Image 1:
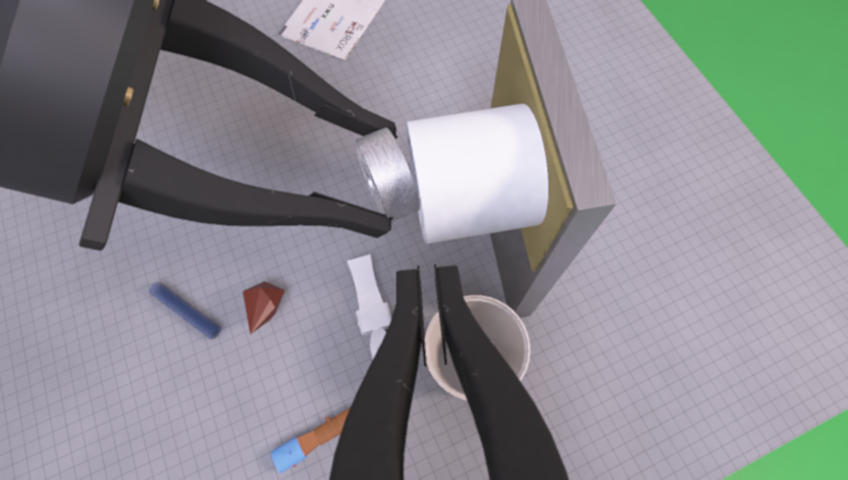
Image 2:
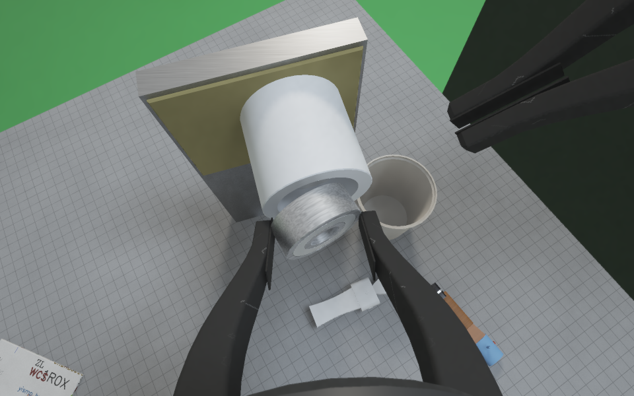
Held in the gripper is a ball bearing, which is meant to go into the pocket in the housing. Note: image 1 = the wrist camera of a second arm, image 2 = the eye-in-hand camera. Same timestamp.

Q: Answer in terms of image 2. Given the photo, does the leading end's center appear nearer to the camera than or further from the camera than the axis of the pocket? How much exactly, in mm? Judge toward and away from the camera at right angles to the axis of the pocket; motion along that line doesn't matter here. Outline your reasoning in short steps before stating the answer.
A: Image 2: leading end at [308, 209], pocket at [318, 198]
Image 1: leading end at [401, 170], pocket at [415, 183]
Let g be the gap along the axis, d the offset away from image 2's camera, and s the offset to the right in image 2
s ≈ -5.7 mm
In image 2 it looks 3.3 mm out along the axis: 0.93 g + 0.36 d + 0.01 s = 3.3
In image 1 it looks -6.5 mm across the axis (down is positive): 0.53 d + 0.85 s = -6.5
Solving: g = 4.8 mm, d = -3.1 mm
Final answer: Nearer, 3.1 mm
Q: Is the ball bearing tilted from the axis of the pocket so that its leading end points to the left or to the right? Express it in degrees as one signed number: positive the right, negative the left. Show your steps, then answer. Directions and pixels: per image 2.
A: Leading end at [308, 209]
10 mm back along its center line: [320, 228]
If it were straight, that would be at [314, 230]
The difference has a component of 5.9 px to the right
At about 2.35 px/mm, that's 5.9 / 2.35 = 2.5 mm
Its rear end leans asin(2.5 / 10) = 14° that way, so its leading end points to the left
Final answer: -14
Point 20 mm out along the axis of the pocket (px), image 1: [368, 191]
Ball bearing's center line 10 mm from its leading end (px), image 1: [379, 178]
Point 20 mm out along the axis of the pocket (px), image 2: [331, 239]
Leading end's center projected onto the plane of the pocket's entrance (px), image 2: [305, 199]
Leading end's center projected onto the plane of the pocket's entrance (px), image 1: [413, 168]
